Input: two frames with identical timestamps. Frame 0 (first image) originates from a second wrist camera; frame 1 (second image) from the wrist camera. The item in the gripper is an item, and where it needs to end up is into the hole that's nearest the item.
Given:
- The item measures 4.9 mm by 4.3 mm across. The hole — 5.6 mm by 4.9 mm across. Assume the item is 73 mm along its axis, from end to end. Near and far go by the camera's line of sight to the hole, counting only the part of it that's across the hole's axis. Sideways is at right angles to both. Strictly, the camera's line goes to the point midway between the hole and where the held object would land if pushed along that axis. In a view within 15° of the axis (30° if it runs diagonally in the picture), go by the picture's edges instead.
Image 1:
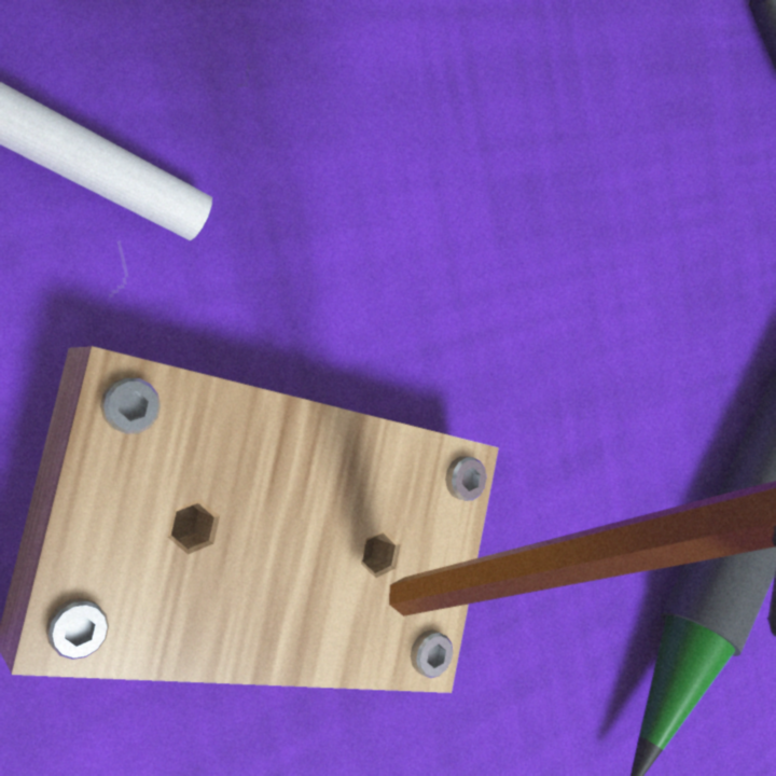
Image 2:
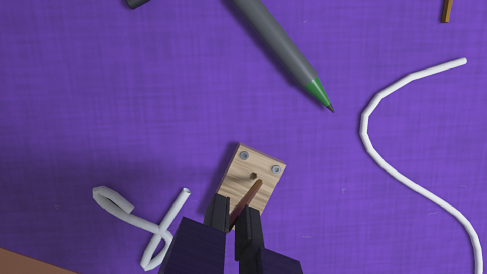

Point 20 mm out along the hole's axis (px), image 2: (256, 186)
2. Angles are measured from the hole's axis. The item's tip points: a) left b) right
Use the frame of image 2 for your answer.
b
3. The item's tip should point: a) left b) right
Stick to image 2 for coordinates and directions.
a
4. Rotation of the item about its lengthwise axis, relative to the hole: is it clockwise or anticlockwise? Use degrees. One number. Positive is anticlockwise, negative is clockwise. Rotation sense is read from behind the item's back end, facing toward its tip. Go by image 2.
0
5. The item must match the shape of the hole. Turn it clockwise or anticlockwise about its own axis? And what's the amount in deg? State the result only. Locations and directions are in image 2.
0°
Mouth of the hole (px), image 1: (380, 553)
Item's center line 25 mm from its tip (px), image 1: (525, 569)
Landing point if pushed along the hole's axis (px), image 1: (373, 584)
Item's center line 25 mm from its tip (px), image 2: (251, 193)
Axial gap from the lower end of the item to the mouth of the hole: 7.1 mm
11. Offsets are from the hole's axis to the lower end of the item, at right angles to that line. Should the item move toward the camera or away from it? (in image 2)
toward
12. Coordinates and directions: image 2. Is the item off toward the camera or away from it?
away
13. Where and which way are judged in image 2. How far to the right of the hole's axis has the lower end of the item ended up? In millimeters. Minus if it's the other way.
+2.9
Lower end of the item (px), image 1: (402, 596)
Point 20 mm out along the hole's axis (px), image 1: (472, 586)
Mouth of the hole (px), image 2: (253, 176)
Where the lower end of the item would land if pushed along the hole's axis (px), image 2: (258, 178)
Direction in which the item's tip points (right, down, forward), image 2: [0.27, -0.12, 0.96]
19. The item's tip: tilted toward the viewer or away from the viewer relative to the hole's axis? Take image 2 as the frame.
Away
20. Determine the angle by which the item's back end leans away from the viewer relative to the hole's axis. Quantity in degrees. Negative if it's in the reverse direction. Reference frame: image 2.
-10
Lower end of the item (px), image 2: (259, 182)
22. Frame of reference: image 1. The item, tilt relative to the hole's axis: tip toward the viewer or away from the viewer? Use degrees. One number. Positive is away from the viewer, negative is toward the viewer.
+9
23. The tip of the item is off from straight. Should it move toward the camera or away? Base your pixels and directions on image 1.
toward
